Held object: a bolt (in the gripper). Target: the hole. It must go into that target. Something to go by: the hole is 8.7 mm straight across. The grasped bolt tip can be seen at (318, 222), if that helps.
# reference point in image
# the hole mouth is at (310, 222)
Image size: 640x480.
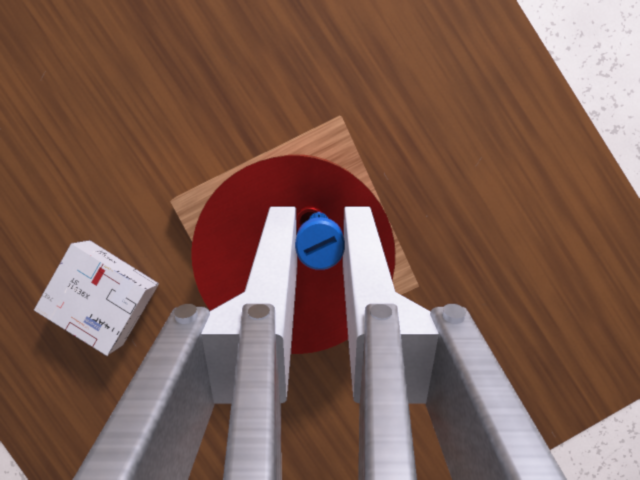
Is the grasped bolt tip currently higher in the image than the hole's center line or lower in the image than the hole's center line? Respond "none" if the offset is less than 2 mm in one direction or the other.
none
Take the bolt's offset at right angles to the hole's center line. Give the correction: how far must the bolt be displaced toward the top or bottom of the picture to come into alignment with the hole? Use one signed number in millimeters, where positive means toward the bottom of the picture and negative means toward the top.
+1.6 mm
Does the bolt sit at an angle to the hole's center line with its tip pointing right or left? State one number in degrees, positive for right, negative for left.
-1
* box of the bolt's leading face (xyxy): [309, 212, 328, 231]
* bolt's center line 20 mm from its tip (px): (319, 231)
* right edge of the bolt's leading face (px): (328, 222)
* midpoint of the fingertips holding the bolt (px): (319, 236)
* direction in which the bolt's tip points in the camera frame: [-0.01, -0.20, 0.98]
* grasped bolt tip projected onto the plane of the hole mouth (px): (318, 218)
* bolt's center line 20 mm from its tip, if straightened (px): (318, 231)
